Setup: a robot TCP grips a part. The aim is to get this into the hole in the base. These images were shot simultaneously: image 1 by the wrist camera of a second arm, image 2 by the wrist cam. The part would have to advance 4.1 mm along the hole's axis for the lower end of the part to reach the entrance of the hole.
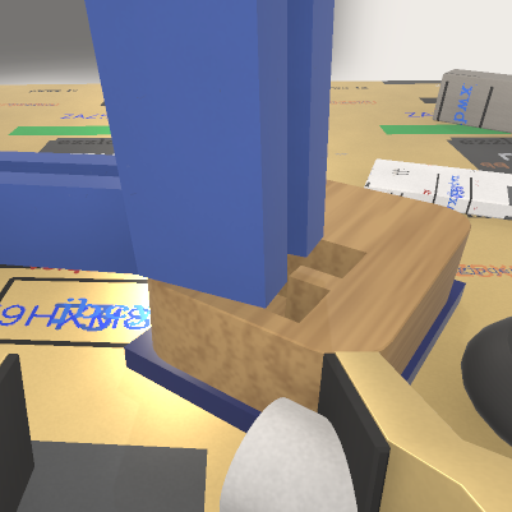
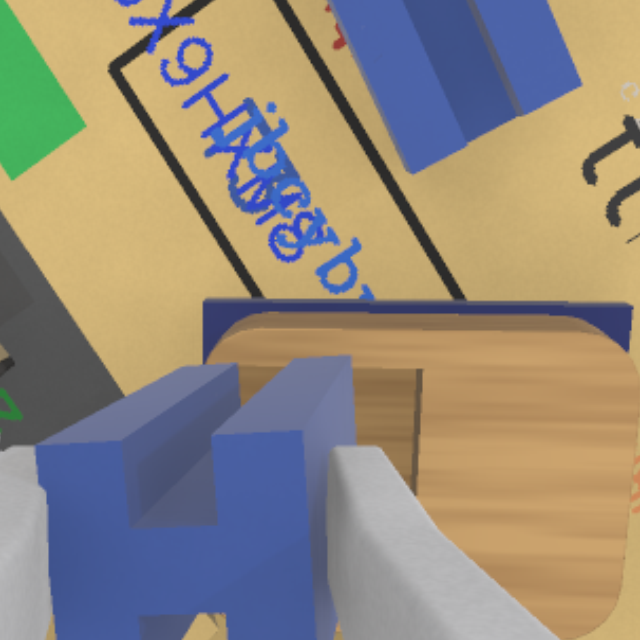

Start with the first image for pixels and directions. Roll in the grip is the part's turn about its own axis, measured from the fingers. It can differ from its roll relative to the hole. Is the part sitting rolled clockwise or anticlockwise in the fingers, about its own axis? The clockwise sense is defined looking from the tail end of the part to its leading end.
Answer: Anticlockwise
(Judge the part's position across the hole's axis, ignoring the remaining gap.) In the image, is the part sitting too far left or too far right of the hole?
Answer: Left
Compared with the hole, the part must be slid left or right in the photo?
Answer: Right
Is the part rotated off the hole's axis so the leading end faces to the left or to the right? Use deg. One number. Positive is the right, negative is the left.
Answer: +5.1
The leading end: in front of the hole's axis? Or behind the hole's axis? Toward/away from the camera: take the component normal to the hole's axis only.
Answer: In front
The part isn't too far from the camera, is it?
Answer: No, it isn't.
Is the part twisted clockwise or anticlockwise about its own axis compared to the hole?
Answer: Anticlockwise
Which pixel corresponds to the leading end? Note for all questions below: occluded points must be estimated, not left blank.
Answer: (232, 255)
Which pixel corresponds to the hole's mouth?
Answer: (267, 261)
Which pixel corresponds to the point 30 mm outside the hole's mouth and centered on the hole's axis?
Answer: (279, 117)
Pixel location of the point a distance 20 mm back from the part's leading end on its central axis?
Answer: (226, 159)
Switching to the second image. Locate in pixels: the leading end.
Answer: (271, 445)
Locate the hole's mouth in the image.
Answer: (323, 461)
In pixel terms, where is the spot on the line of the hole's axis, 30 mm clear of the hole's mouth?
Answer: (318, 511)
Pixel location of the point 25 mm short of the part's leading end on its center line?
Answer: (251, 472)
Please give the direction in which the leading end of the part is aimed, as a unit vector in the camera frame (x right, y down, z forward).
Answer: [0.18, -0.23, 0.96]
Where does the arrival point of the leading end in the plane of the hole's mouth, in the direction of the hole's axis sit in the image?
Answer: (273, 439)
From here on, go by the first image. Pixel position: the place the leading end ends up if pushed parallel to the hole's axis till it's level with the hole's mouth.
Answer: (232, 272)
